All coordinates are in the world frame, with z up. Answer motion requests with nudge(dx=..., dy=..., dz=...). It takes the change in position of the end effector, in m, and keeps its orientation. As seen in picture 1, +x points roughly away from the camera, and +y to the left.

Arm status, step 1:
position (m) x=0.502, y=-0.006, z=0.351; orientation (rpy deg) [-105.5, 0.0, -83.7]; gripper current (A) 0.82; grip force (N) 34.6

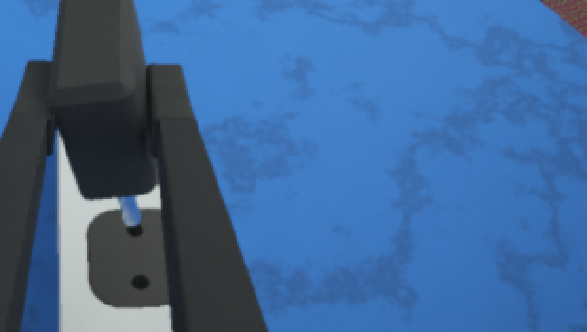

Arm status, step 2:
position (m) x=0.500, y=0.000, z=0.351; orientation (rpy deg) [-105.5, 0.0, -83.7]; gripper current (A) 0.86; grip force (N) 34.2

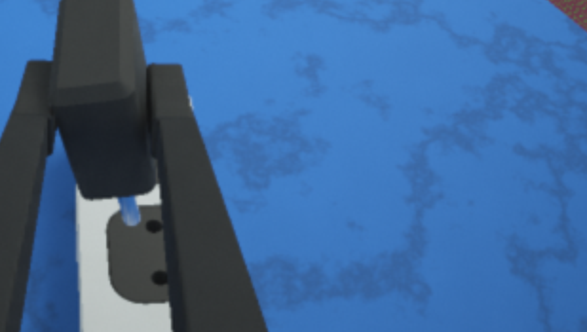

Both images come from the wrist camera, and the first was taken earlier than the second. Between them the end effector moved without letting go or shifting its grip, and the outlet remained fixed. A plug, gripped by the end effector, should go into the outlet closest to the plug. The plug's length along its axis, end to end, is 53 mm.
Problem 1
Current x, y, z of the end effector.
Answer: x=0.500, y=0.000, z=0.351
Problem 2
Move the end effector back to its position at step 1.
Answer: nudge(dx=0.002, dy=-0.006, dz=0.000)
